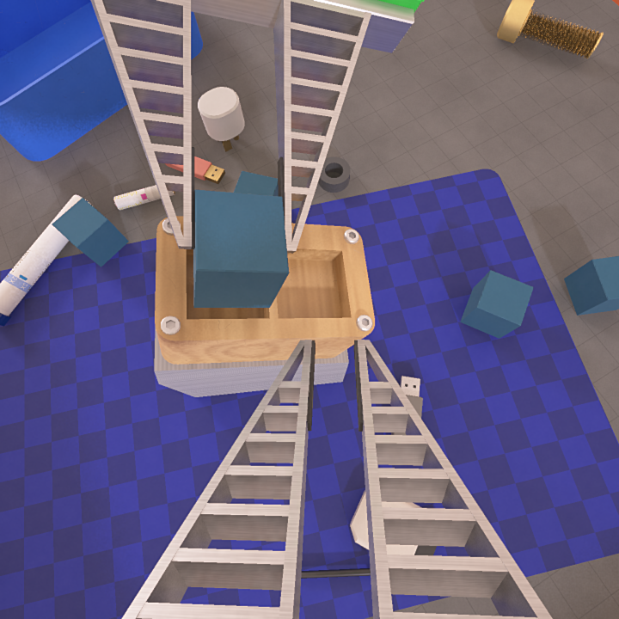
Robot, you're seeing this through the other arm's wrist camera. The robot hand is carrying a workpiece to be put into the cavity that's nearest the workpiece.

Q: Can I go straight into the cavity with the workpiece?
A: Yes. It's lined up and straight, so slide it straight in.
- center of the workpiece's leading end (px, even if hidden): x=231, y=273
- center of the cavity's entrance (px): x=227, y=281
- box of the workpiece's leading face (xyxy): [194, 240, 268, 307]
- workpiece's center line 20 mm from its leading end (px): x=237, y=249
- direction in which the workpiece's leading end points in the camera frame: [-0.28, 0.33, 0.90]
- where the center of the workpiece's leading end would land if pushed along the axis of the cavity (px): x=229, y=279
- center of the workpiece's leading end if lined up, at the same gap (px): x=229, y=275
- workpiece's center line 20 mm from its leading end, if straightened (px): x=237, y=249
